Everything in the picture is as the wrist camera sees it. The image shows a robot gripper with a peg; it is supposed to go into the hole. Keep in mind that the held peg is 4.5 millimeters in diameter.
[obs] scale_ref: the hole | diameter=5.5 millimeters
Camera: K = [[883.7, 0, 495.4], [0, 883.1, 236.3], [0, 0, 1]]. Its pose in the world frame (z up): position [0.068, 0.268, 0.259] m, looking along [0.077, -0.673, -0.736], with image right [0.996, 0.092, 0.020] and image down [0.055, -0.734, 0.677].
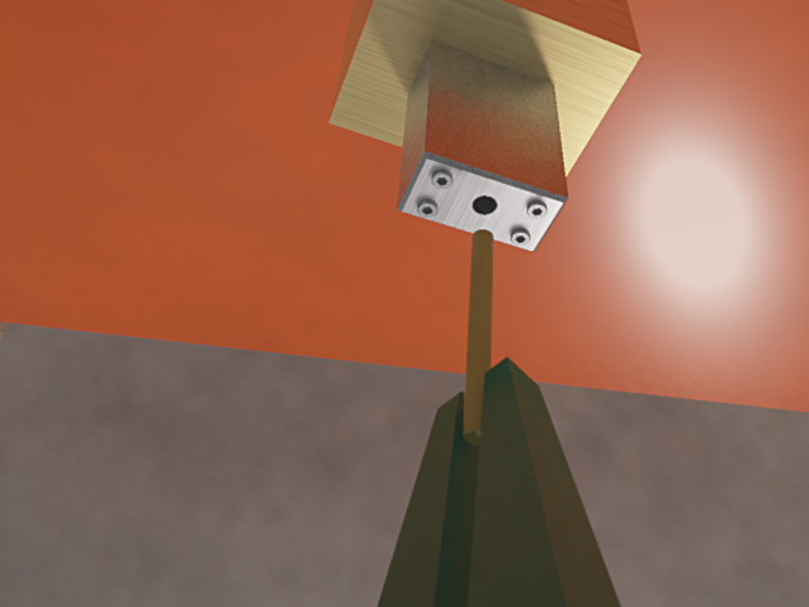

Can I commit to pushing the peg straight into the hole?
Yes. It's lined up and straight, so guide it straight in.
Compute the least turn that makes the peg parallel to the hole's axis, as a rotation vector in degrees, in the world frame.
[1, 2, 0]
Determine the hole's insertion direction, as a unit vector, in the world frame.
[0.00, 0.00, -1.00]
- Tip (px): (482, 236)
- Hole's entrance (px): (484, 205)
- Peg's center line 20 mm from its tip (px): (480, 307)
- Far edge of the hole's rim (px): (484, 215)
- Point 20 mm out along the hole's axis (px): (485, 272)
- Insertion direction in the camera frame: [-0.02, -0.68, 0.74]
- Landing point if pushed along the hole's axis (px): (482, 204)
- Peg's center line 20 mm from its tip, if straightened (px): (483, 309)
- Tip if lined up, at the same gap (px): (485, 237)
